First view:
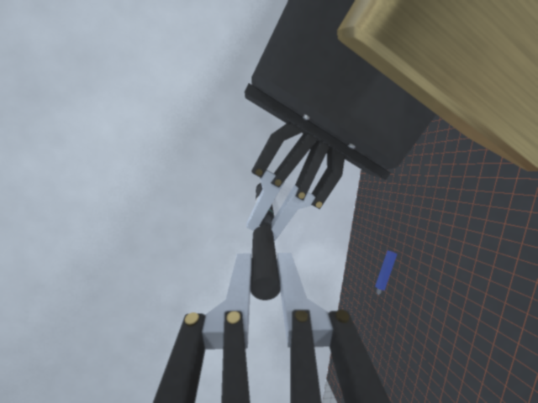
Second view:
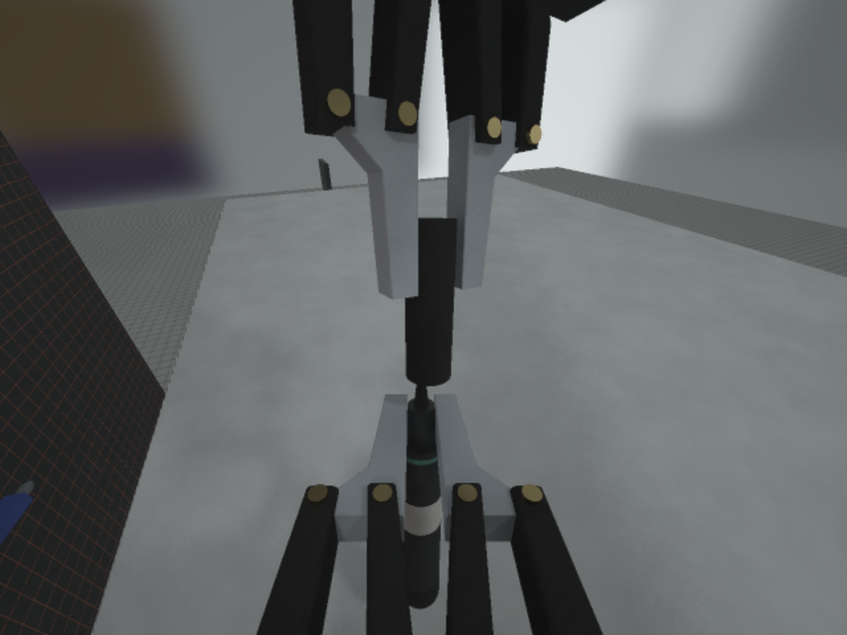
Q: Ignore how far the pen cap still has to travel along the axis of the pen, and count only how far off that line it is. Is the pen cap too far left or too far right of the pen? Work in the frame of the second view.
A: right
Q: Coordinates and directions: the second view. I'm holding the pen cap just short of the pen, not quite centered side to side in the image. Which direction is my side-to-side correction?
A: Leftward.
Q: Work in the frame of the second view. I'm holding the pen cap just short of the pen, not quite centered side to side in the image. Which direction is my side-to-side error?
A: Rightward.
